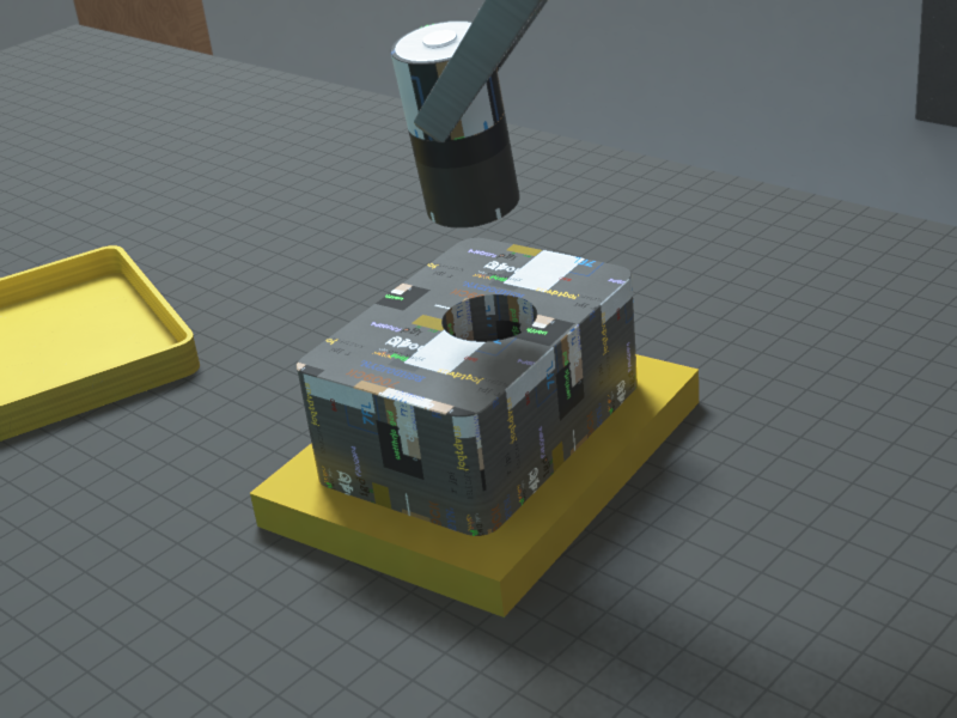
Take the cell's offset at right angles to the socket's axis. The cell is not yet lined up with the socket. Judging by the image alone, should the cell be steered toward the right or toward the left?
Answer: Toward the right

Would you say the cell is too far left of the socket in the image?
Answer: Yes

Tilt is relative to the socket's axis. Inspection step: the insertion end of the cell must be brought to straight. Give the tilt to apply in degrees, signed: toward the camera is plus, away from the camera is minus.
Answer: 4°

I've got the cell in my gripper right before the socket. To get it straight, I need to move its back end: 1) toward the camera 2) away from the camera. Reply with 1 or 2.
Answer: 2

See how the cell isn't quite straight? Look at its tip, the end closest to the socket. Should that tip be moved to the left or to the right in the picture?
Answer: Left

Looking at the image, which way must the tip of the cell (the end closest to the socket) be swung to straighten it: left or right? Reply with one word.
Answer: left
